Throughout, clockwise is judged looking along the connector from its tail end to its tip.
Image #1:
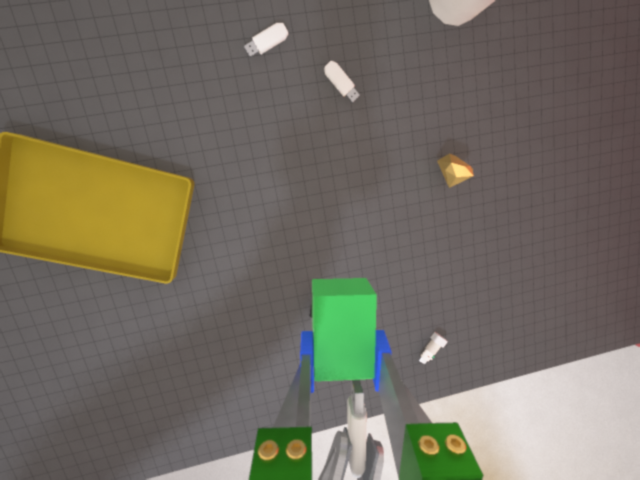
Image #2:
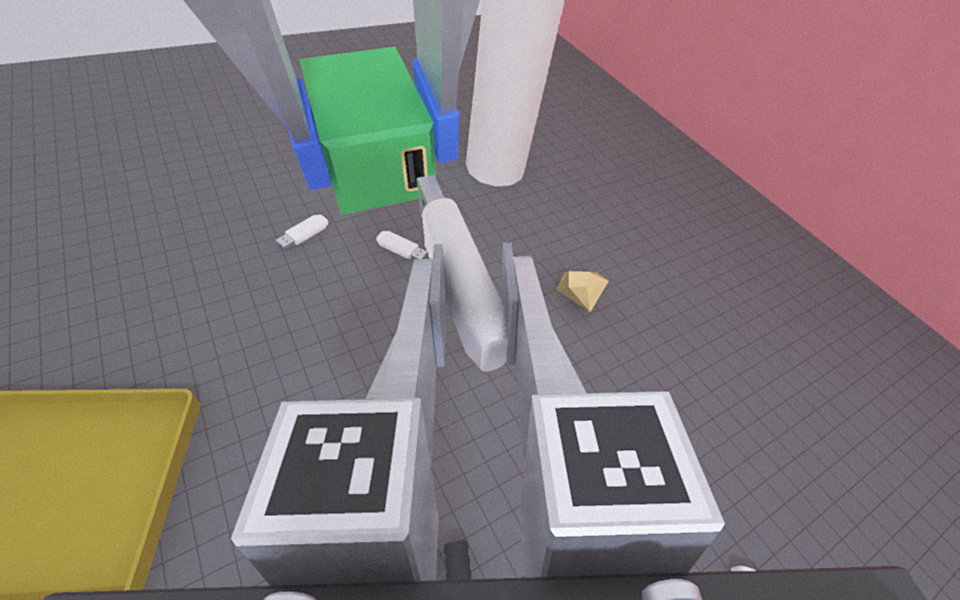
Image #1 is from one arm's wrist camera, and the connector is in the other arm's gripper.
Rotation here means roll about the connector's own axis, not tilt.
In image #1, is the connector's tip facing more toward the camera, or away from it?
Toward
